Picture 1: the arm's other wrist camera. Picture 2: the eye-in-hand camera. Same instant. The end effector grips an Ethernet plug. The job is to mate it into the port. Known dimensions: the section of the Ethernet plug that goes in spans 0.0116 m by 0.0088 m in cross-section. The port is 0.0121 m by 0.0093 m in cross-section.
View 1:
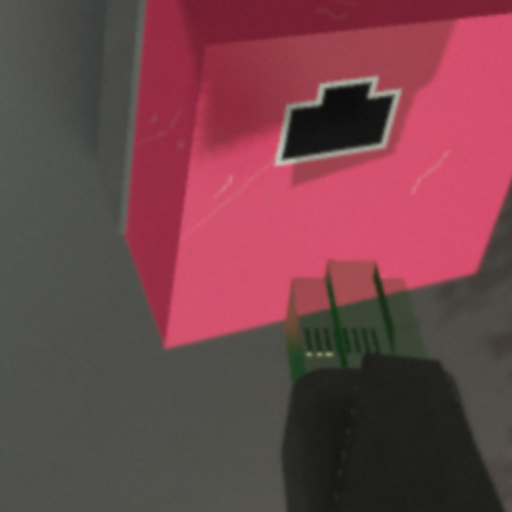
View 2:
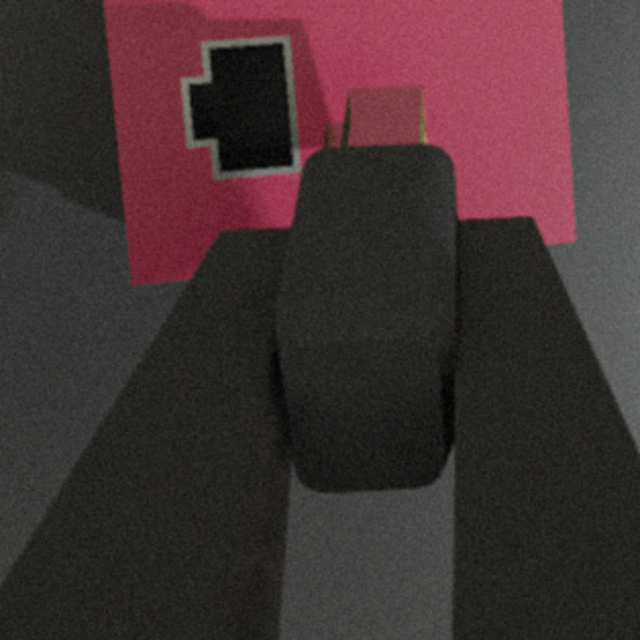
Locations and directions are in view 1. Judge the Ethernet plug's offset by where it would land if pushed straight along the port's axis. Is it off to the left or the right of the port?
left
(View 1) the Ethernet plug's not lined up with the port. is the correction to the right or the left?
to the right
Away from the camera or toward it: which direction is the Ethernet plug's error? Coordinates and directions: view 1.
Away from the camera.
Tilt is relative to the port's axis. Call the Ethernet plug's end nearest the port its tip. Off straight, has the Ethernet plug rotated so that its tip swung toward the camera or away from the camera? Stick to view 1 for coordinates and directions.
Away from the camera
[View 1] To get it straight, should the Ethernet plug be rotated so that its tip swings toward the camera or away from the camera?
Toward the camera
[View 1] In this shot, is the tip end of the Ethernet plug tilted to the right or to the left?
It's tilted to the right.
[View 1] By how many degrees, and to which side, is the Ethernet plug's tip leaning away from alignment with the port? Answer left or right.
11 degrees, right
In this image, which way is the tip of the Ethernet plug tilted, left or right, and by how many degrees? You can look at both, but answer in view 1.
Right, 11 degrees
